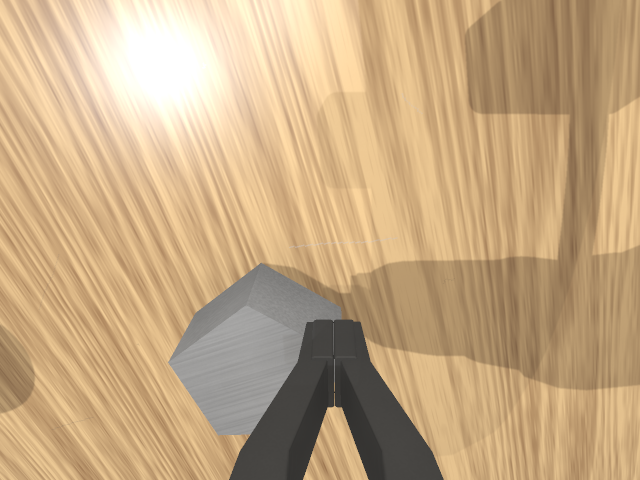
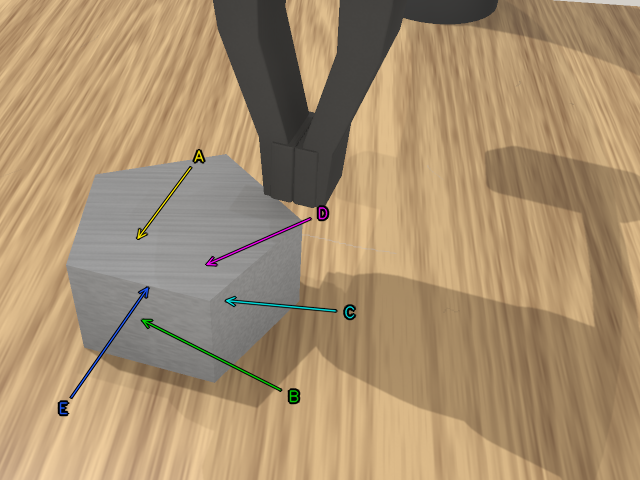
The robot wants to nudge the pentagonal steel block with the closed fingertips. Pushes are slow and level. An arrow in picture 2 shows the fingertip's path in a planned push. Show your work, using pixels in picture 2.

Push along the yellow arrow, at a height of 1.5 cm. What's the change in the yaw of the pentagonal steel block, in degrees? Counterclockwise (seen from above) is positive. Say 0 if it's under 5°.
Center of mass: (184, 260)
Path: (190, 167) to (138, 238)
Looking along the push, its line passes 2.7 cm right of the center of mass.
Pushing on the right turns it counterclockwise.
Answer: 20
